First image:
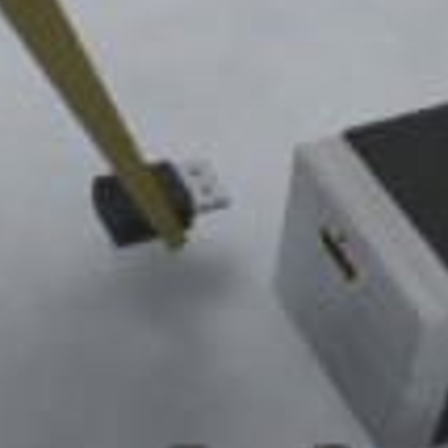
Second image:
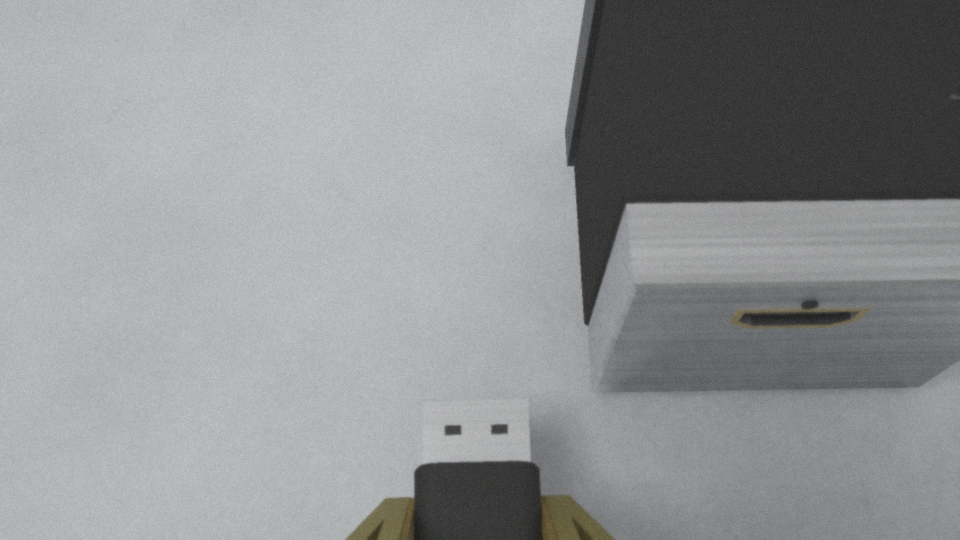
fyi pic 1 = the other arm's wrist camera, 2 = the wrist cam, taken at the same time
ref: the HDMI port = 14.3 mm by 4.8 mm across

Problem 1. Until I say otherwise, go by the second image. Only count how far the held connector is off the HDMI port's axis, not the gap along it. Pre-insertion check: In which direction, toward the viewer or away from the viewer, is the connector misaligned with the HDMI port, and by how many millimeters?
Away from the viewer, 6.3 mm
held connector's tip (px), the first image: [217, 184]
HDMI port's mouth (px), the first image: [338, 256]
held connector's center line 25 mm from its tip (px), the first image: [112, 211]
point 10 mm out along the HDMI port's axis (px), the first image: [294, 269]
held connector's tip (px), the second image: [475, 402]
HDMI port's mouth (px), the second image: [796, 318]
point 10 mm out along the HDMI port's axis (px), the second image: [808, 395]
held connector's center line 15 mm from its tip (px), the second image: [477, 515]
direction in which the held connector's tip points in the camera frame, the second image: [-0.02, -0.92, 0.40]
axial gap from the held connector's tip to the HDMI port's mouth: 0.0065 m
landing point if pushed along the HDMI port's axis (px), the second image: [475, 356]
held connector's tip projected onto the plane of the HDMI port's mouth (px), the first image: [243, 177]
